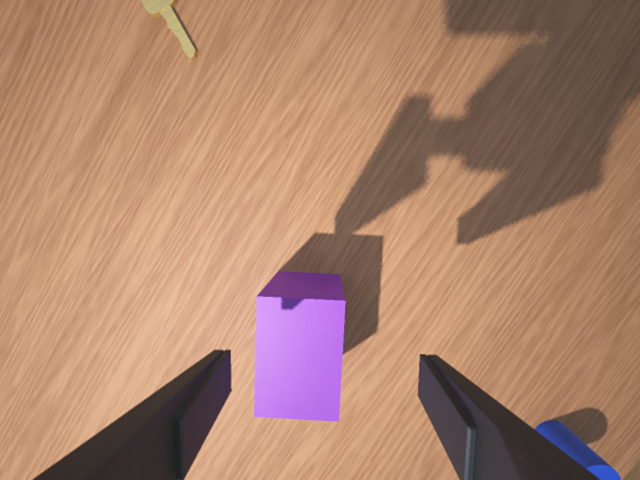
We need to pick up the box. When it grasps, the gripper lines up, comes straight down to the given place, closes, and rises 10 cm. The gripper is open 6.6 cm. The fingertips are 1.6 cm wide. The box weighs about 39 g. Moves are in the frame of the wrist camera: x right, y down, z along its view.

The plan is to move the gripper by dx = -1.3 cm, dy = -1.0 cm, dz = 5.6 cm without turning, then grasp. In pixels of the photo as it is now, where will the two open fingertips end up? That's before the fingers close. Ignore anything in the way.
[240, 304] and [358, 307]

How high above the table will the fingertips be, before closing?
3.9 cm

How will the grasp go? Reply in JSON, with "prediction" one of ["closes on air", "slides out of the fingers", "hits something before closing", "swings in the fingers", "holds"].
{"prediction": "holds"}

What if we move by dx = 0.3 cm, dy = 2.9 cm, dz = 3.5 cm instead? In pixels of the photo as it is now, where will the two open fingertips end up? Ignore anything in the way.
[260, 395] and [398, 399]

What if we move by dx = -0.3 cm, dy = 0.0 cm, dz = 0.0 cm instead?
[223, 369] and [410, 374]

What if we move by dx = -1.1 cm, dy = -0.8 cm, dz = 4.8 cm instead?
[239, 312] and [364, 314]
